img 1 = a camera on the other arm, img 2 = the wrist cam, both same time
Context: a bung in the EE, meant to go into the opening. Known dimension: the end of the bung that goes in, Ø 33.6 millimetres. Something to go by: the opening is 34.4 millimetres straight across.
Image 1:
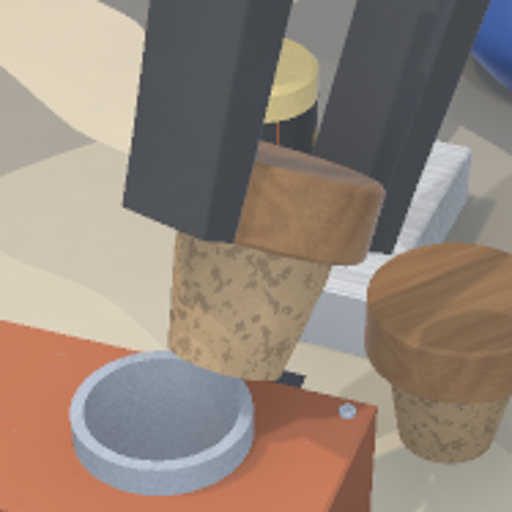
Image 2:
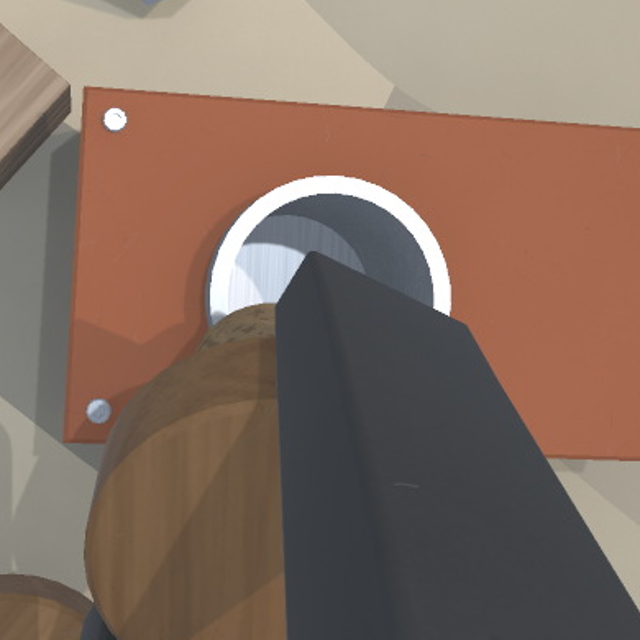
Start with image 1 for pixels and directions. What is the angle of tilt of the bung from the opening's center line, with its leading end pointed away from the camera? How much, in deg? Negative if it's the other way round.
-24
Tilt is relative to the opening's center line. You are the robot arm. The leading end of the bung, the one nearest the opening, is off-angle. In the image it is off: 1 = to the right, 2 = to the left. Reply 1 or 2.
2
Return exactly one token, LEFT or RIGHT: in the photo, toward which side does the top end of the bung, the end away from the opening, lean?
RIGHT
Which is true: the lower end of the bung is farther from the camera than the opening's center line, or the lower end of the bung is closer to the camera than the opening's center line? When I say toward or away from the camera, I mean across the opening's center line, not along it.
Farther
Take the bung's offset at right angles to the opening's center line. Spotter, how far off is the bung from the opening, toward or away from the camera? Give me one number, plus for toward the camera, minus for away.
-7.6 mm
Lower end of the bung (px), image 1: (224, 360)
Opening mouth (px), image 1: (161, 407)
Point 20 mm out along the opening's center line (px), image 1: (156, 334)
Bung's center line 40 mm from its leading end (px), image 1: (272, 180)
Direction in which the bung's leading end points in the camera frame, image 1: [-0.26, 0.90, 0.35]
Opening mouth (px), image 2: (332, 297)
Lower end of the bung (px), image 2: (273, 375)
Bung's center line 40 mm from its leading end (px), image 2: (276, 541)
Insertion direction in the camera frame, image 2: [-0.15, 0.06, 0.99]
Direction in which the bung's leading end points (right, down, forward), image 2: [0.00, -0.42, 0.91]
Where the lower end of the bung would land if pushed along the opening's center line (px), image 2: (267, 373)
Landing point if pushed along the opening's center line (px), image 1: (225, 382)
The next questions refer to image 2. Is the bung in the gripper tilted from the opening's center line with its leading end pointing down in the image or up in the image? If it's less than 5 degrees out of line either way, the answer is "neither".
Up
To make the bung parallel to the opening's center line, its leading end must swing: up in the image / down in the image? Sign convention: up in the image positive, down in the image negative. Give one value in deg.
-28
